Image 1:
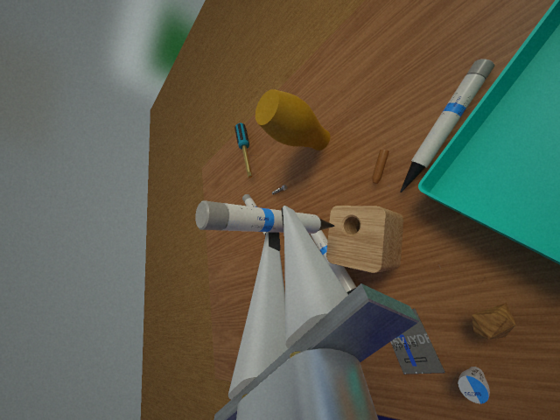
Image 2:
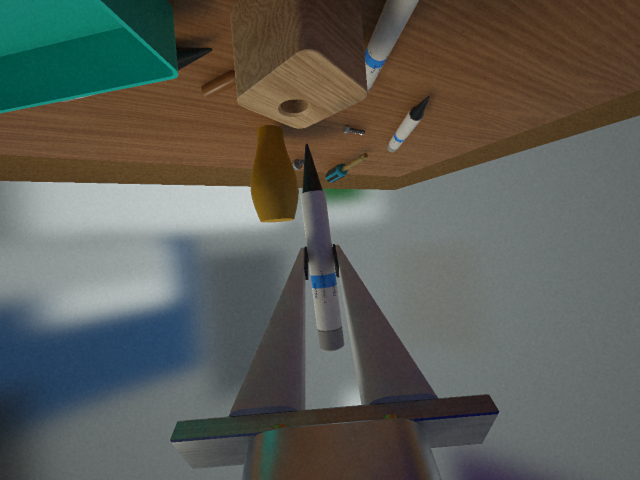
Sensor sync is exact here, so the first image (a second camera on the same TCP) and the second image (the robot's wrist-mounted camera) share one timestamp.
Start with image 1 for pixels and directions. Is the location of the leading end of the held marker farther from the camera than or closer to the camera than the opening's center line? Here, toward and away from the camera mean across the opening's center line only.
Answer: farther

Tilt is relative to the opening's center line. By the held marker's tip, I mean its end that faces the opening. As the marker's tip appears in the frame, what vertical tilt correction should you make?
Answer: Tip tilted down

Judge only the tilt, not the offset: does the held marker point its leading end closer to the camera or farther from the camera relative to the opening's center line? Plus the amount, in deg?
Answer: closer, 1 deg

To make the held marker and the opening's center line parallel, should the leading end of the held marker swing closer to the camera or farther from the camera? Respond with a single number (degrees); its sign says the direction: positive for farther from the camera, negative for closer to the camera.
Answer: 1

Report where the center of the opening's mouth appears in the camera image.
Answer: (350, 225)

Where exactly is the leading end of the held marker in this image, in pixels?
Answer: (334, 225)

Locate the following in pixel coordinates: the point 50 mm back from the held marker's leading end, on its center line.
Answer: (302, 223)

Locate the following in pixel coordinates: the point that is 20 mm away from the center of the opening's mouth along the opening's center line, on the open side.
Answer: (341, 223)

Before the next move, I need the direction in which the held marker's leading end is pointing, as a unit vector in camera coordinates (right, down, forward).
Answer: [0.72, 0.09, 0.68]

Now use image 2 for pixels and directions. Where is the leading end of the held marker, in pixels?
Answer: (306, 144)

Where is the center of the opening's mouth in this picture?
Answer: (294, 108)

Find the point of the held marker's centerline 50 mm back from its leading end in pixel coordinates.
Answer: (315, 213)

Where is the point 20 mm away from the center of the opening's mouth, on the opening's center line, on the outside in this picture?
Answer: (297, 137)

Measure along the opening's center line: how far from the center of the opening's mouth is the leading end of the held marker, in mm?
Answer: 24 mm

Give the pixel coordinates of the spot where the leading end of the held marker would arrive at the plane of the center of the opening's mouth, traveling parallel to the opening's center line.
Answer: (303, 110)

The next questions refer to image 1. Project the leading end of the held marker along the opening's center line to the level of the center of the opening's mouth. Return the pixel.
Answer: (345, 227)

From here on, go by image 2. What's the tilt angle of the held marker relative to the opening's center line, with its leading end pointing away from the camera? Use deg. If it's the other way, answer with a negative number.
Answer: 0
